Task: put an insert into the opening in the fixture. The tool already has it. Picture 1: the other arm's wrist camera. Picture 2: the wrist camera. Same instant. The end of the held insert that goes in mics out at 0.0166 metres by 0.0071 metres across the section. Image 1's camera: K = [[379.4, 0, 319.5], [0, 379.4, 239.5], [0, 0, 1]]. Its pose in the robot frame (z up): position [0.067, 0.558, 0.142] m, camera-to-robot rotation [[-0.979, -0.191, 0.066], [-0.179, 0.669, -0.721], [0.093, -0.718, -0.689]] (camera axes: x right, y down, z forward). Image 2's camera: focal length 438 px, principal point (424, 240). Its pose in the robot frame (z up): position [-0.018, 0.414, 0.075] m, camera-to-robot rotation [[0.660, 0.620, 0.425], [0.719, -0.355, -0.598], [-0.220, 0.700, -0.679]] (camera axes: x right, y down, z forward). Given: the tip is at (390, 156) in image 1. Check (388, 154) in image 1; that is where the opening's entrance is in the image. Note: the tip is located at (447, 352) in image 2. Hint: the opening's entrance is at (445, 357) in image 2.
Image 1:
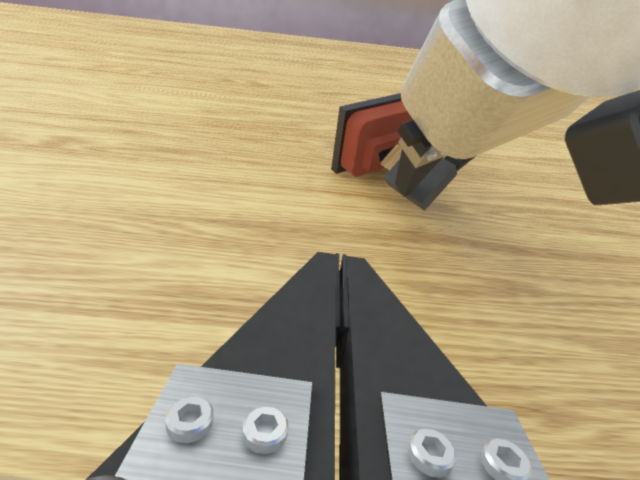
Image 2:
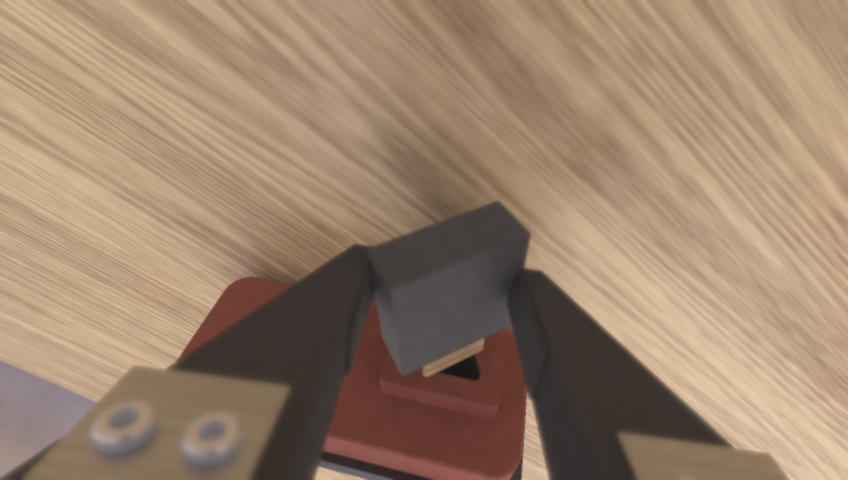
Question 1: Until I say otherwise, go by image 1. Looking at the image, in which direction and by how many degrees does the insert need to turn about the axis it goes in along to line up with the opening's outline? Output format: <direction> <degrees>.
clockwise 39.3
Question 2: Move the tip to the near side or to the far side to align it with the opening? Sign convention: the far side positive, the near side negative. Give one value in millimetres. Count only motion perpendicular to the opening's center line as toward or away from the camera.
0.1
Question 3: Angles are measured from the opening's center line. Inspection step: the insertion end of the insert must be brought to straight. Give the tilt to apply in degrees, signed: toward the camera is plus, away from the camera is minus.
-3.7°
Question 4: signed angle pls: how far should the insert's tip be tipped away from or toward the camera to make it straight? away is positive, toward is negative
+3.7°
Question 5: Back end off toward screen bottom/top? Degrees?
Toward screen top, 2.3°
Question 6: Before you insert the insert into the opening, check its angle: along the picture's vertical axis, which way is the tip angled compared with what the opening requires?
Down
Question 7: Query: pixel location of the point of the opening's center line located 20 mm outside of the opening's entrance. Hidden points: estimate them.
(410, 170)
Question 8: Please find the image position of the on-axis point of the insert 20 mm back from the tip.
(413, 172)
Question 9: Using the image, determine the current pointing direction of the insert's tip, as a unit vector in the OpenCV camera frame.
[-0.62, -0.59, 0.52]
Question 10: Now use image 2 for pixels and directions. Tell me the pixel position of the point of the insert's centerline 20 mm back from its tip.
(448, 304)
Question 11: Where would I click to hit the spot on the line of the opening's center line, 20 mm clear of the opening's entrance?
(452, 312)
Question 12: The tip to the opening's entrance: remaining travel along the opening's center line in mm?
1.8 mm
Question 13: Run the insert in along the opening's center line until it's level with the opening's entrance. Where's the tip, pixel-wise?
(447, 356)
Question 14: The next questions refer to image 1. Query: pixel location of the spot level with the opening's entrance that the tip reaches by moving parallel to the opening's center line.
(388, 154)
